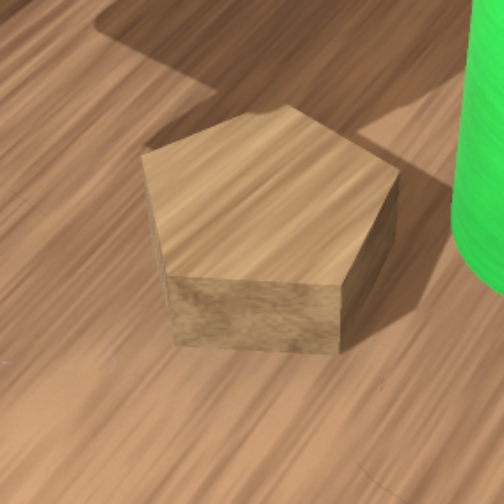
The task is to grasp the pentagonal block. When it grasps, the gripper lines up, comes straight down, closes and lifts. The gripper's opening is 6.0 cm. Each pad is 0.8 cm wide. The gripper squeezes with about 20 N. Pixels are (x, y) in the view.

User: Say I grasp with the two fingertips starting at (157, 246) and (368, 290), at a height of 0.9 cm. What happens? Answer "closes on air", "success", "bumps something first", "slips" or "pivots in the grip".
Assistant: bumps something first
